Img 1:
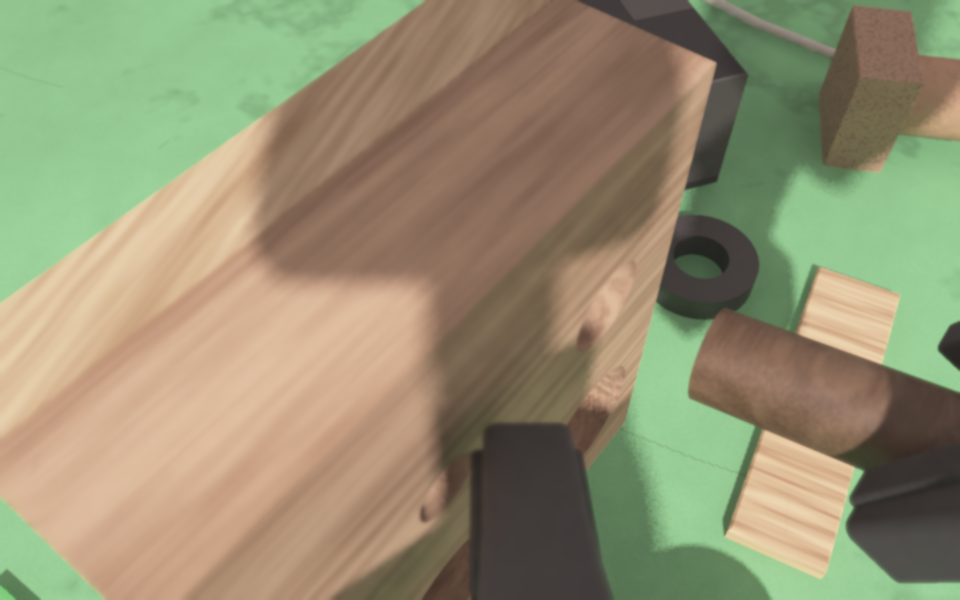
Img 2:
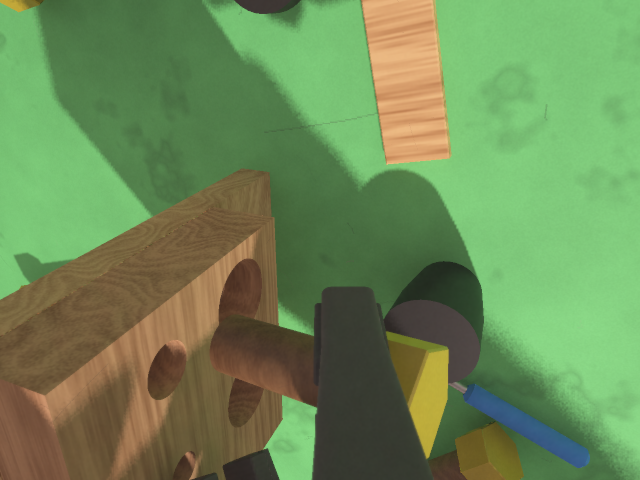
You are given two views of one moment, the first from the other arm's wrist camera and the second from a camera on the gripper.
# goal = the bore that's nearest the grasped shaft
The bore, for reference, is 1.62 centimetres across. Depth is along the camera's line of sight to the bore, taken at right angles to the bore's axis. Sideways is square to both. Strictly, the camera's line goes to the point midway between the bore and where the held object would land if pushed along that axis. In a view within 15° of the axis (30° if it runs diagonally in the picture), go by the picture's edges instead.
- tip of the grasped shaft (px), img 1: (708,354)
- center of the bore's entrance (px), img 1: (606,306)
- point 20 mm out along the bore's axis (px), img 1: (721,375)
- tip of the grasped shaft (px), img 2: (230,343)
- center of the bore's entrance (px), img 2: (167,369)
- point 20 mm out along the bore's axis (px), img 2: (232,389)
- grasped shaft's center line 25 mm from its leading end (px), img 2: (309,368)
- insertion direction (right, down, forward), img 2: [-0.92, -0.17, 0.35]
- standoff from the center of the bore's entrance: 15 mm
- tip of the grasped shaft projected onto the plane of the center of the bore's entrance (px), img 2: (182,329)
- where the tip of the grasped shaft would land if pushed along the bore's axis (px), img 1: (627,306)

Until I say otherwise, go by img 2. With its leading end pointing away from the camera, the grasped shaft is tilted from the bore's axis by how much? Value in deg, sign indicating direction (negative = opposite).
10

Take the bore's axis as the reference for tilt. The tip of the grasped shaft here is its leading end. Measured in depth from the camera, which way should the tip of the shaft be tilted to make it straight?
Toward the camera

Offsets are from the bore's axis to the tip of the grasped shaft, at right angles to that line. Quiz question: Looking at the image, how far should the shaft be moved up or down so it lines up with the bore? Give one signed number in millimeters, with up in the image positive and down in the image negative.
-11 mm

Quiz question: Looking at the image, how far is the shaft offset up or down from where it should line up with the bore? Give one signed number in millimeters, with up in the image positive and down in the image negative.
+11 mm

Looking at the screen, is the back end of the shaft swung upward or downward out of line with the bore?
downward

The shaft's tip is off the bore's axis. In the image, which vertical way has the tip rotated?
Up

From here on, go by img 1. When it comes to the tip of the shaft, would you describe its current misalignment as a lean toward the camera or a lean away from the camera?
Away

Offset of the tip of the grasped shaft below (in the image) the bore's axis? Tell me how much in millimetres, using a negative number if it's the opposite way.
-2

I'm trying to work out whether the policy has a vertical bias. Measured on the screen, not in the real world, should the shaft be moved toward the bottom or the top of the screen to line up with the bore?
Bottom
